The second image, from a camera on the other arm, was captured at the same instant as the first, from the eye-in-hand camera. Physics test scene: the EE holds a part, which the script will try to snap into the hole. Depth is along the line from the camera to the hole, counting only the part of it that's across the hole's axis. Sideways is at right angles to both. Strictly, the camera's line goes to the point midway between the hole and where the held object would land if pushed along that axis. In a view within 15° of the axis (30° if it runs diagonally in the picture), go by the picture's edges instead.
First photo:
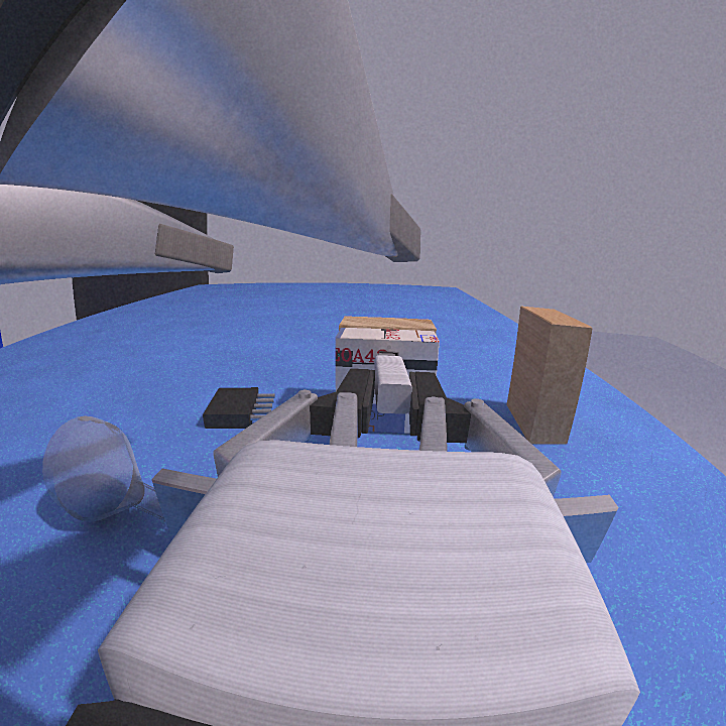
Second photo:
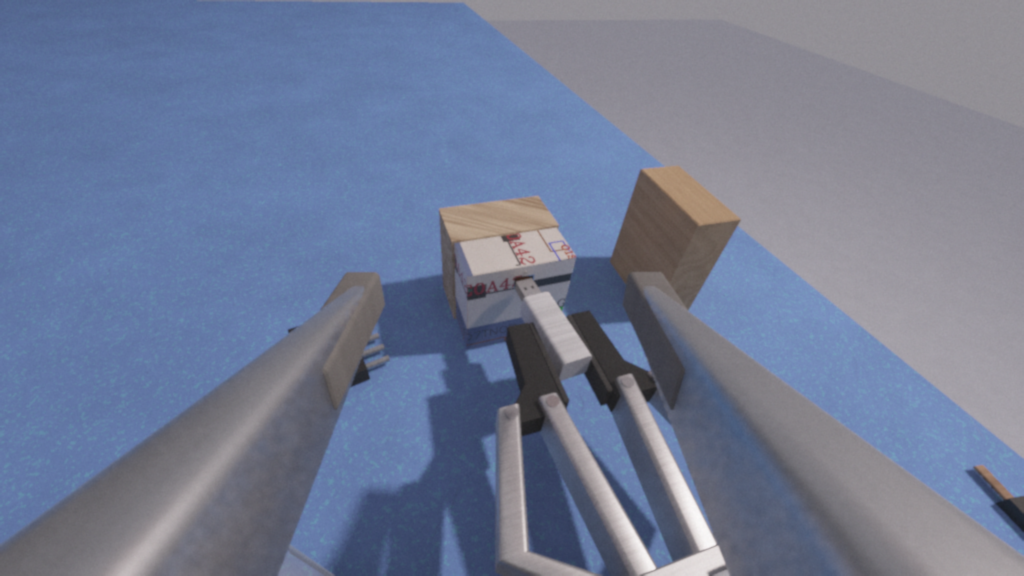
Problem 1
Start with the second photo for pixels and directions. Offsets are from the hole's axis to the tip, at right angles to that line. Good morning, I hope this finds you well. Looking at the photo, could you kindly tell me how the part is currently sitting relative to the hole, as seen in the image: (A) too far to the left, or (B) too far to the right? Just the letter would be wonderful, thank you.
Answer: A
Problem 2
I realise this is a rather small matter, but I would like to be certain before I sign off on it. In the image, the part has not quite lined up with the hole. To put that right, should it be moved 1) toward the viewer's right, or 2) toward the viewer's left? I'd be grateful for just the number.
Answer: 1
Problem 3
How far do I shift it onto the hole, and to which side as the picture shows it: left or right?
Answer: 0.9 mm to the right
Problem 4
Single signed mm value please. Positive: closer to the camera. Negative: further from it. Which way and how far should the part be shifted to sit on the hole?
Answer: -0.9
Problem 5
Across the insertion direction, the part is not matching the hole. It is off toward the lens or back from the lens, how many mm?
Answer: Toward the lens, 0.9 mm.
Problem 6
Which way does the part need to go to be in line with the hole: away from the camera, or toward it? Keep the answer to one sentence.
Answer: It needs to go away from the camera.
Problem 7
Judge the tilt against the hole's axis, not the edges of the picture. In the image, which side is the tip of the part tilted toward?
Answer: Left
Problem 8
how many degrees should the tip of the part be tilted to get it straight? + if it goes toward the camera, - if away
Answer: -2°
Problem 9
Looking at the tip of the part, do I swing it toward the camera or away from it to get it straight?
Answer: Away
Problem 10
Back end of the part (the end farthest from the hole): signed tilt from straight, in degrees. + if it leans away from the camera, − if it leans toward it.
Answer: 2°
